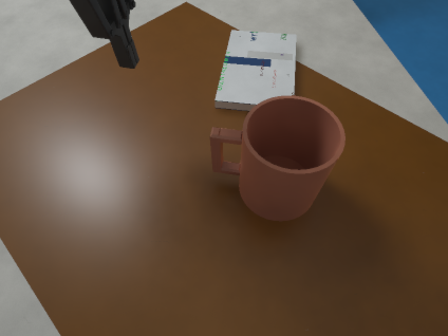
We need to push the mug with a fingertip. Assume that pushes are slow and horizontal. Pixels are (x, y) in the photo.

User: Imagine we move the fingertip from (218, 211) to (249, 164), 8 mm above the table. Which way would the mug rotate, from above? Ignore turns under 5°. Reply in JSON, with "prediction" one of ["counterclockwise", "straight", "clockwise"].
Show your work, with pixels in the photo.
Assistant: In the photo, it goes mostly up.
The center of mass is at (276, 165). Projected to the push's height, it's at (272, 181).
The push's line passes left of the center of mass.
Pushing up, left of the center of mass, turns it clockwise.
Answer: {"prediction": "clockwise"}
